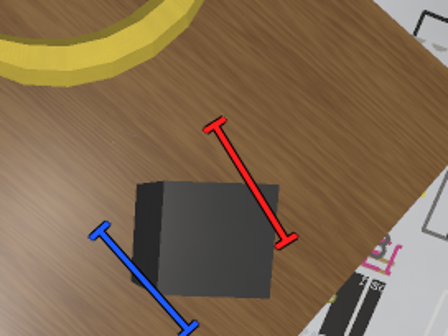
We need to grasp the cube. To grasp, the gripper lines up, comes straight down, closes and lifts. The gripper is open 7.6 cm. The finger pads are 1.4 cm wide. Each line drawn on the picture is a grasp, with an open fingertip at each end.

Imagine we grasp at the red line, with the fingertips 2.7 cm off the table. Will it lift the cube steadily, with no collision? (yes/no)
no
